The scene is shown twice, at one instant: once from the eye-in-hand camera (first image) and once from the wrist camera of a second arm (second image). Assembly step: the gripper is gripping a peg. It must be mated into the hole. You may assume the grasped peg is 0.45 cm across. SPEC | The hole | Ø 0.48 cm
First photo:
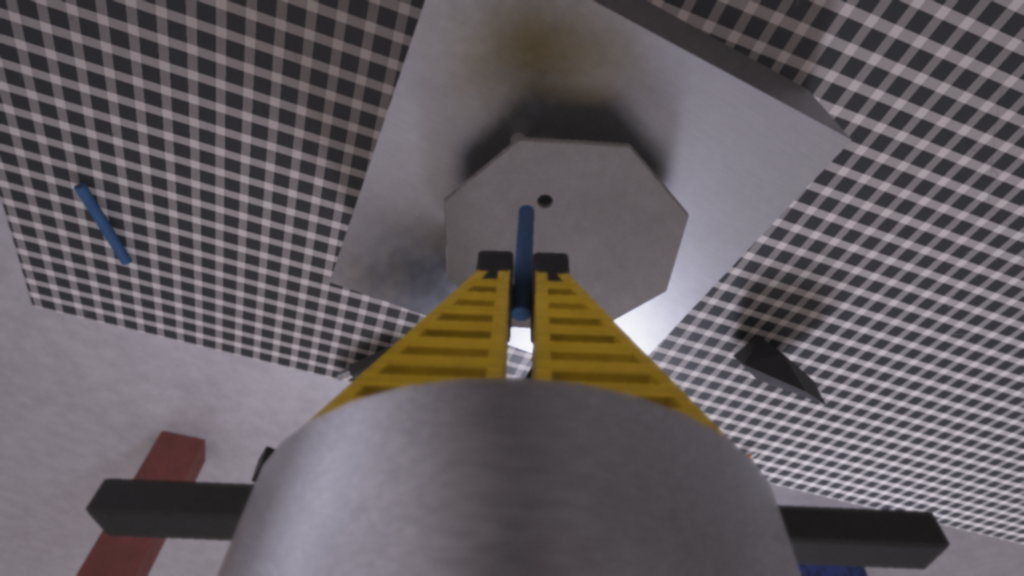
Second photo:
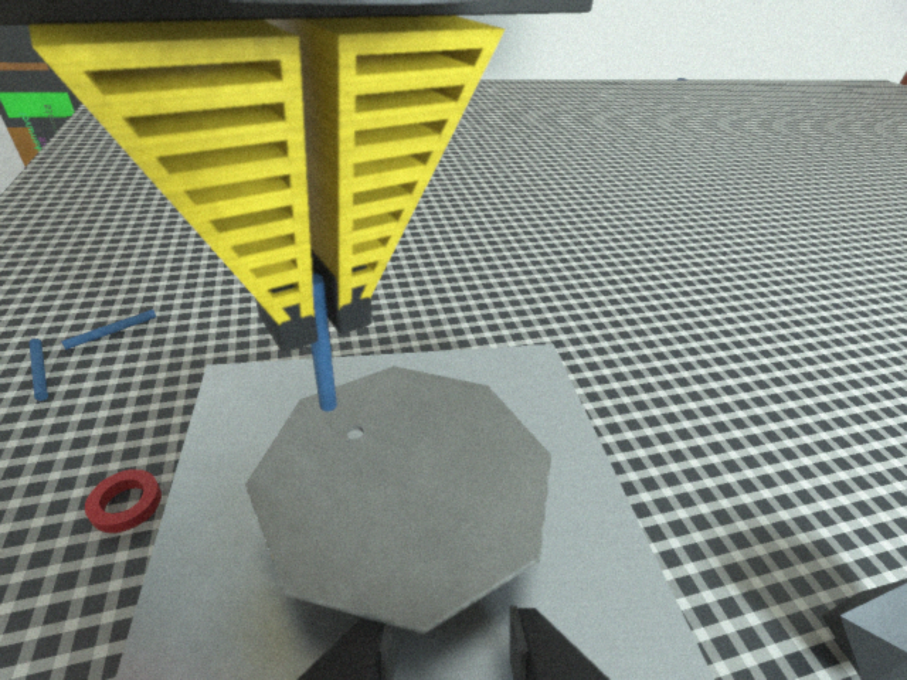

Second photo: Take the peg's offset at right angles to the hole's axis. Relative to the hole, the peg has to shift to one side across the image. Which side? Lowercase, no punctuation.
right

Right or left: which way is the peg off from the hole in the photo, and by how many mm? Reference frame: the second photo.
Left, 6.2 mm

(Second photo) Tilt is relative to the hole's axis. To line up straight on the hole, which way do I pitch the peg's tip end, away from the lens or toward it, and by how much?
Toward the lens, 2°

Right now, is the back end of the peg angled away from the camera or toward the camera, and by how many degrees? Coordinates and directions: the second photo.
Toward the camera, 2 degrees
